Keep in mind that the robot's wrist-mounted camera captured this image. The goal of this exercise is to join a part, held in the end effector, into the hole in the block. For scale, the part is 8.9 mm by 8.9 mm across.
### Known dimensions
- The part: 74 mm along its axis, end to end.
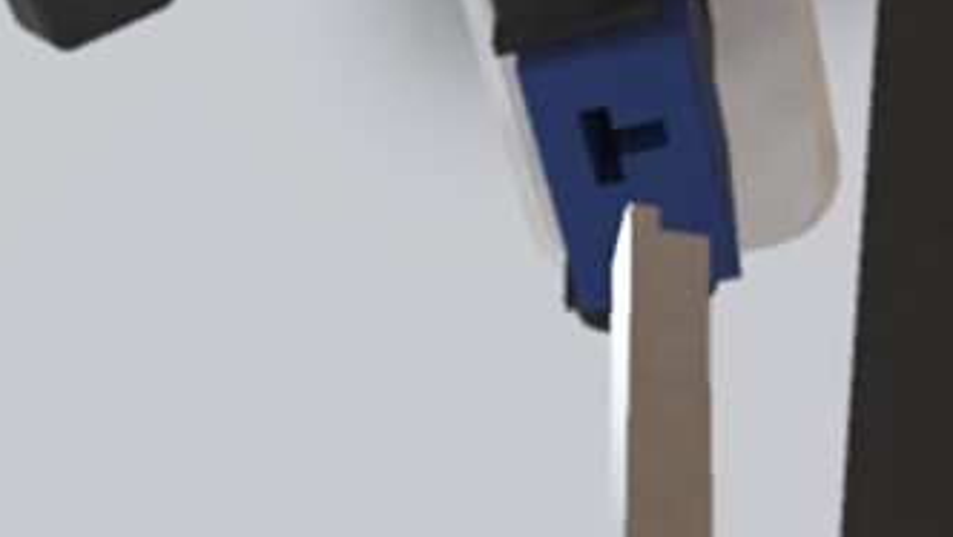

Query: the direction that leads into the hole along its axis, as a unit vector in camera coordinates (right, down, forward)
[0.01, -0.65, 0.76]
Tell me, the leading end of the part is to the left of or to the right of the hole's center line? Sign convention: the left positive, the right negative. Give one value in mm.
-4
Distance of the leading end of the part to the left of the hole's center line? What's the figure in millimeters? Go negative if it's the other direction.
-4
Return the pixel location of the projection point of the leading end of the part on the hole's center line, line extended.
(628, 248)
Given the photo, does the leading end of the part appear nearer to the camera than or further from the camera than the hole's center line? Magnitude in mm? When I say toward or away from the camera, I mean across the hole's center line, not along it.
Nearer, 1 mm
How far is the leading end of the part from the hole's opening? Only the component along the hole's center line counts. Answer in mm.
26 mm
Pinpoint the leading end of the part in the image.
(663, 241)
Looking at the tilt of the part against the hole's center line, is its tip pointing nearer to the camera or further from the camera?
Nearer
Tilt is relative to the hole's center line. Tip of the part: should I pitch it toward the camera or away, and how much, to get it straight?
Away, 16.9°
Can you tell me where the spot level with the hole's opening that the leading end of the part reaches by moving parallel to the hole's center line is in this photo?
(659, 134)
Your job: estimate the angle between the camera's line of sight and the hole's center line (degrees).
24.2 deg
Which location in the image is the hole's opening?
(627, 141)
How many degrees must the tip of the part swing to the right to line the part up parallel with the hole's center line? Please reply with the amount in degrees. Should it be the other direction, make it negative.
-1.3
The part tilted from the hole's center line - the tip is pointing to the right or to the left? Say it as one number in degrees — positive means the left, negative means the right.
-1.3
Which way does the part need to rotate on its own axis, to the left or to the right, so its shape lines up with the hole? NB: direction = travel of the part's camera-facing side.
Left
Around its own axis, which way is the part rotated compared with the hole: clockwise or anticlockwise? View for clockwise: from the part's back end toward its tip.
Clockwise
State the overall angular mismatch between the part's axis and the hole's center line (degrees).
17.0 deg
